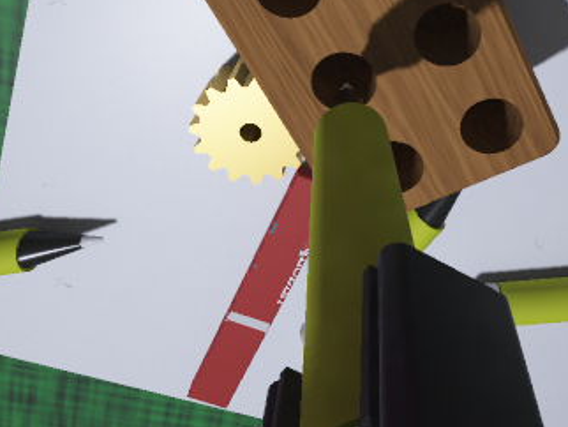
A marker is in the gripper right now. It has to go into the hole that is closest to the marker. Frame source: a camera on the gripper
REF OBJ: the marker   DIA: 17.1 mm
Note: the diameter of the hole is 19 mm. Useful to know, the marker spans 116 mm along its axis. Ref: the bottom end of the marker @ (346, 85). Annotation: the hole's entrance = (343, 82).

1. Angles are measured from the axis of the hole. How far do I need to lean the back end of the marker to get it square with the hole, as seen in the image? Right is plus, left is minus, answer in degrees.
-4°
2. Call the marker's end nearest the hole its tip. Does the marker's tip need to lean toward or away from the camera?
It needs to lean toward the camera.
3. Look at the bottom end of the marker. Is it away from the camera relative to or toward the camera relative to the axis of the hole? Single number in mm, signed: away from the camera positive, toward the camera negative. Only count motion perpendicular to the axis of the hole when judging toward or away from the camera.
0.8
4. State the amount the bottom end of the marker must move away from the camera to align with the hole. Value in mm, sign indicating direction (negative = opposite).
-0.8
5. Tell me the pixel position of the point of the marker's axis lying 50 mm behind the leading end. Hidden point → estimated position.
(355, 181)
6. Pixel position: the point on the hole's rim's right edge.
(376, 85)
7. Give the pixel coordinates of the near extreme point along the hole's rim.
(346, 52)
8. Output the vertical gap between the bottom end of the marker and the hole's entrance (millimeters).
0.3 mm
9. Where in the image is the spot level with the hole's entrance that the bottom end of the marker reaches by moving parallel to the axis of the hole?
(346, 85)
